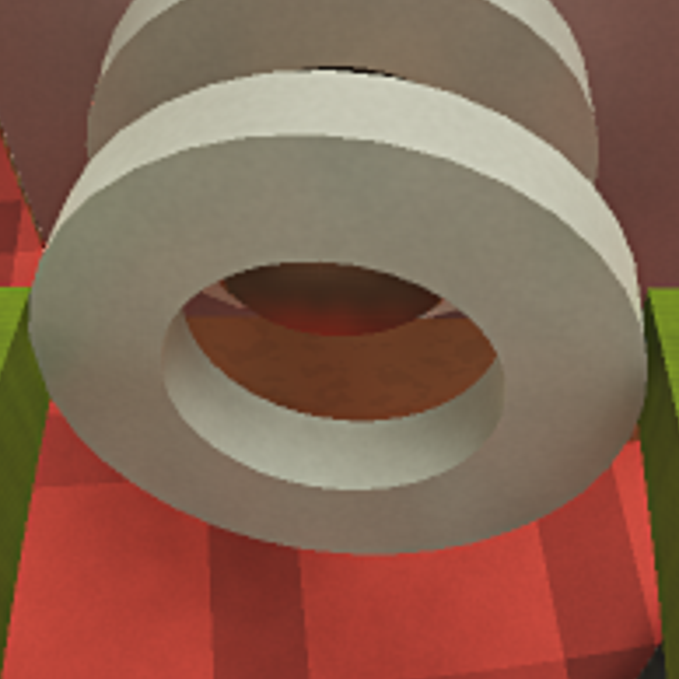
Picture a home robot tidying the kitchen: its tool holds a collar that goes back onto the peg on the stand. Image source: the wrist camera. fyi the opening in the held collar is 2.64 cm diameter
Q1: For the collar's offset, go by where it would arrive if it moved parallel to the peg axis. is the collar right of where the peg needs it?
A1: yes
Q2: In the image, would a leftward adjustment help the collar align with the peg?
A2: Yes
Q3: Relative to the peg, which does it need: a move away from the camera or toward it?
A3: away
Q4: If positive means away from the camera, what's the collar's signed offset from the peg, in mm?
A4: -1.8 mm
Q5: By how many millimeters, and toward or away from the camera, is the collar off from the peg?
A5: 1.8 mm toward the camera.
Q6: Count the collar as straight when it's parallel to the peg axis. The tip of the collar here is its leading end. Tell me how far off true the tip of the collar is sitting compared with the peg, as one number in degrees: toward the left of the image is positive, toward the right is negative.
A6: -4°
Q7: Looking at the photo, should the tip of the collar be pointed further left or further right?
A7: It should be pointed further left.
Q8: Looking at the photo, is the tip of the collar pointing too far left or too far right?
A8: It's pointing too far right.
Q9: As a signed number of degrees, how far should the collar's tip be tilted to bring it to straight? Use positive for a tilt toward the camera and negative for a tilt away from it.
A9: +8°
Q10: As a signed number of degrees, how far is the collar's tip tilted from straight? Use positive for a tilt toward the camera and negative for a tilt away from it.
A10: -8°
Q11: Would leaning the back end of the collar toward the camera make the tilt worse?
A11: Yes
